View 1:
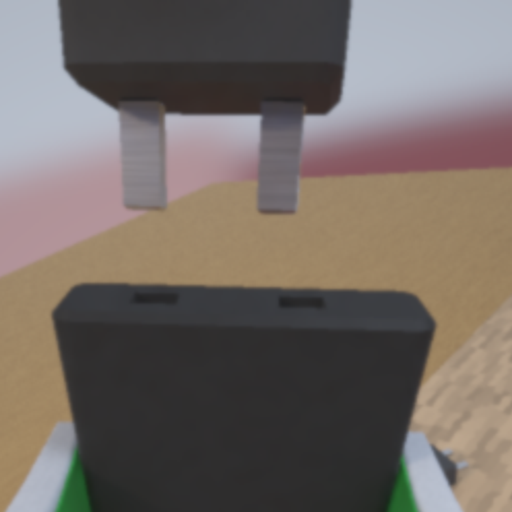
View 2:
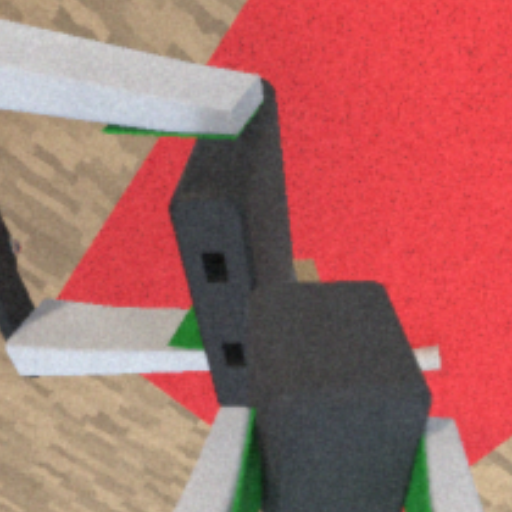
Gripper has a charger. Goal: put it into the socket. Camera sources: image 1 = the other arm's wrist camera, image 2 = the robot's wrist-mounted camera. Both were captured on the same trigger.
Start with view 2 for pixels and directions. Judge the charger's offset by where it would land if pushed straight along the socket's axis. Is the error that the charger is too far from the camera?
No

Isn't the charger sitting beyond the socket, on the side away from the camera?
No

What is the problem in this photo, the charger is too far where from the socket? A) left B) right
B

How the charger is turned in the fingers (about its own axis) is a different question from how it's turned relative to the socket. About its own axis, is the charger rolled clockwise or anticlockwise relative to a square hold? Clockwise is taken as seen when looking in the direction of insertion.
clockwise

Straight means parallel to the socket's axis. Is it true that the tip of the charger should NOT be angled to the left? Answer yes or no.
yes

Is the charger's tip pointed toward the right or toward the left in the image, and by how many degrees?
Toward the left, 13°

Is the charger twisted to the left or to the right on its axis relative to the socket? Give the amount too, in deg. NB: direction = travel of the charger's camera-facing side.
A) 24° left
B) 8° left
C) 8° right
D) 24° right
C

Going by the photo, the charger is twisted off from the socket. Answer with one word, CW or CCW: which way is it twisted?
CW
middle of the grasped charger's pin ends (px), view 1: (210,212)
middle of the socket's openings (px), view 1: (228,300)
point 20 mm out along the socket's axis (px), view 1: (230,139)
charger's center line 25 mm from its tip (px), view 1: (212,15)
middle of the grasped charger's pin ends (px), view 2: (299,322)
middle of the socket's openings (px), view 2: (225,313)
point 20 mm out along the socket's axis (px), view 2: (209,374)
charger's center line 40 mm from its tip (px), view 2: (338,468)
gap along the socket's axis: 8.5 mm
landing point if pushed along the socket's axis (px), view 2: (302,298)
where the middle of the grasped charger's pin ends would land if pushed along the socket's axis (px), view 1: (210,266)

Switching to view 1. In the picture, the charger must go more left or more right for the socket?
More right

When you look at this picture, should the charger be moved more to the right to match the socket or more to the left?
right

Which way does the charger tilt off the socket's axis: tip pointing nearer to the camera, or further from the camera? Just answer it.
nearer
